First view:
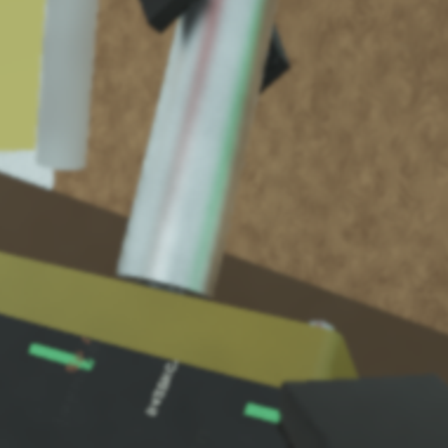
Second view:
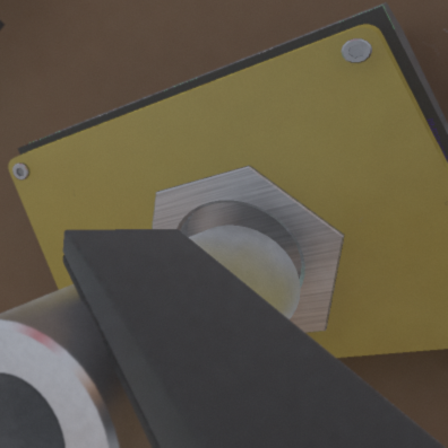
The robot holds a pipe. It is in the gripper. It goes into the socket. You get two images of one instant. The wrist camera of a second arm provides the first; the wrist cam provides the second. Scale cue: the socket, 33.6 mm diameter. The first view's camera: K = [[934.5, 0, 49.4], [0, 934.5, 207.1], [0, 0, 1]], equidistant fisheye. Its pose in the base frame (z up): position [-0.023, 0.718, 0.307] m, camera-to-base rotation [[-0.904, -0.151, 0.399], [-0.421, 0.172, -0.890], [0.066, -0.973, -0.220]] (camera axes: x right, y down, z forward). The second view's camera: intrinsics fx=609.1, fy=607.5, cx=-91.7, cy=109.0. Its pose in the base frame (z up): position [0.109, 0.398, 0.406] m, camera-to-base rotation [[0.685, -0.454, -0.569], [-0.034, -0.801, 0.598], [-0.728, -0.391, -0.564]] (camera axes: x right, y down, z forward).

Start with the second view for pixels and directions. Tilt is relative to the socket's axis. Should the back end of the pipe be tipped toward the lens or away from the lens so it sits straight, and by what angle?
Away from the lens, 8°

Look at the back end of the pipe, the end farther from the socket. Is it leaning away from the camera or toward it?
Toward it

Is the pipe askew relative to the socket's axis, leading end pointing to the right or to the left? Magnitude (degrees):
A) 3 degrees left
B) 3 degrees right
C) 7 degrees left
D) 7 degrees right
D

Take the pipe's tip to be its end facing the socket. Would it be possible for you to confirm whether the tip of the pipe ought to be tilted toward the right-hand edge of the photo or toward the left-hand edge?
It ought to be tilted toward the left-hand edge.

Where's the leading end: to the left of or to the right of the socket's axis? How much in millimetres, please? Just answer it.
3.3 mm right

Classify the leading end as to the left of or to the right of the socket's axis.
right
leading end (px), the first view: [163, 287]
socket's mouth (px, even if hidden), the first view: [155, 331]
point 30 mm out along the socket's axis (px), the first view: [187, 239]
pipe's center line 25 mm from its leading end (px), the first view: [183, 207]
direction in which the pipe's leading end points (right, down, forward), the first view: [-0.25, 0.96, -0.15]
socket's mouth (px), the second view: [234, 257]
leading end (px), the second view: [237, 279]
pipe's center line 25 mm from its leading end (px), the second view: [210, 298]
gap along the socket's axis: 14.2 mm
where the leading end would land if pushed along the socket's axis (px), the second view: [247, 261]
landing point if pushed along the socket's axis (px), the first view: [148, 330]

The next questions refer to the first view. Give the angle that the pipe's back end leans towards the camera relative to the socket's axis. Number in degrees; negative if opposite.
9

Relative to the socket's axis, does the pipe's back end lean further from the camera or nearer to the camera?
nearer
